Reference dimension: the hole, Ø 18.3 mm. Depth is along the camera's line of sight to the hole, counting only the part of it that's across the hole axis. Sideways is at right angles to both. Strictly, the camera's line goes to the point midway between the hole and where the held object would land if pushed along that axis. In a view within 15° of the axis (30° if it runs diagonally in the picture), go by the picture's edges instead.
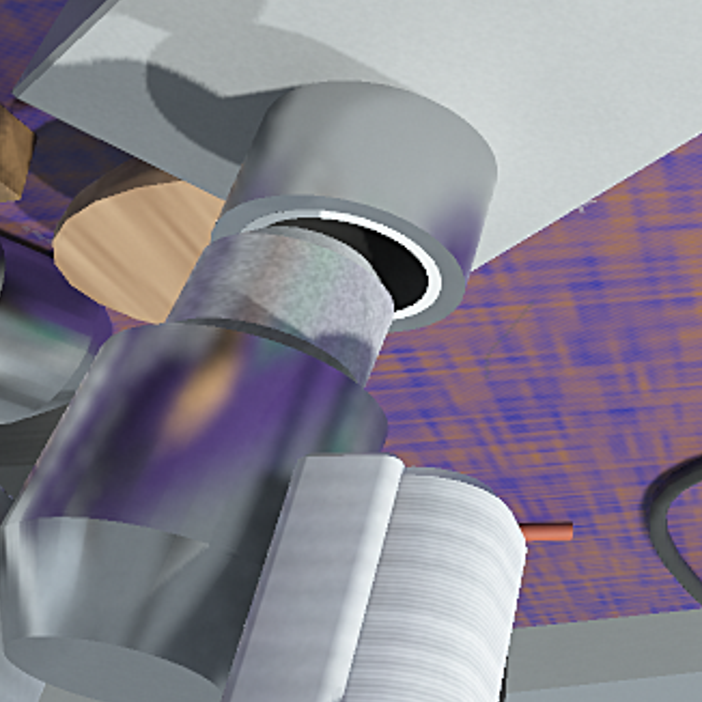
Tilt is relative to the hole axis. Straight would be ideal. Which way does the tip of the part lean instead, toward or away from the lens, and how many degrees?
Toward the lens, 2°
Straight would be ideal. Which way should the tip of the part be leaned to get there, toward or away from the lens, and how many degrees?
Away from the lens, 2°
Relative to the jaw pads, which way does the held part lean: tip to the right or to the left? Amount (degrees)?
Right, 6 degrees
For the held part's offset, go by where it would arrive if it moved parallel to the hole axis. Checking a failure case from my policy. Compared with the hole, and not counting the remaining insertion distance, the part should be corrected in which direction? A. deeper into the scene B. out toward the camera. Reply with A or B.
A
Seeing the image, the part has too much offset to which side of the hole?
The left
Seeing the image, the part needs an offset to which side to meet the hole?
The right
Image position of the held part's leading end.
(309, 264)
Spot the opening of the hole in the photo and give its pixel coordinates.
(339, 267)
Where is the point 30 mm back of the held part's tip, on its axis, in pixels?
(161, 579)
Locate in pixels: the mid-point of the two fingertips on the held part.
(188, 515)
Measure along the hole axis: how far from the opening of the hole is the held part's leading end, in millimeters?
8.3 mm
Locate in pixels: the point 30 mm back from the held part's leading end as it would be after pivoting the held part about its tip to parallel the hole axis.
(187, 580)
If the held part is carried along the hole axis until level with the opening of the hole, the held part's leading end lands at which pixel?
(336, 194)
